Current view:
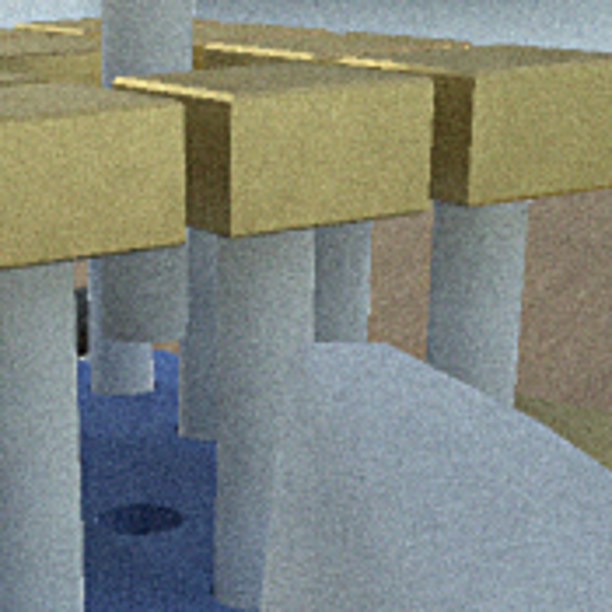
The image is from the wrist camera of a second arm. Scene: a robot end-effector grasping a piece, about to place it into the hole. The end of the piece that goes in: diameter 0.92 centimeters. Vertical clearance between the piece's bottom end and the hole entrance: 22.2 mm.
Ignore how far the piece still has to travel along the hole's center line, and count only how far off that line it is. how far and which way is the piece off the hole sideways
0.8 mm right

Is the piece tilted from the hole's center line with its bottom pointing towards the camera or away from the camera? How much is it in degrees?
Away, 1°

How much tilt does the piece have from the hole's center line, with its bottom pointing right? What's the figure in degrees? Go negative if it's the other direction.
-1

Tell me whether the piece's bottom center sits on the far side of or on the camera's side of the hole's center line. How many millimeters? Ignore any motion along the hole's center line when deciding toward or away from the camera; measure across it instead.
Camera's side, 1.6 mm

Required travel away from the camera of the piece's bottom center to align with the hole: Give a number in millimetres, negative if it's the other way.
1.6

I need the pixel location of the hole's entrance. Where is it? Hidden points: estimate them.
[139, 518]

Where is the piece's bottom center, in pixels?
[143, 332]

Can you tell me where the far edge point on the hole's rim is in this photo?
[139, 503]

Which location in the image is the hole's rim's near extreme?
[139, 534]

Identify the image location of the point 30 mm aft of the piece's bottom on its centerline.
[147, 41]

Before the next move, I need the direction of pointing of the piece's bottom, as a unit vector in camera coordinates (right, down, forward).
[0.01, 0.91, 0.42]

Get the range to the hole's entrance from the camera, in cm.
19.2 cm

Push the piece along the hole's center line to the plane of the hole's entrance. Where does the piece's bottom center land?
[146, 523]

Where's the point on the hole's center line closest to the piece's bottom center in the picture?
[136, 328]
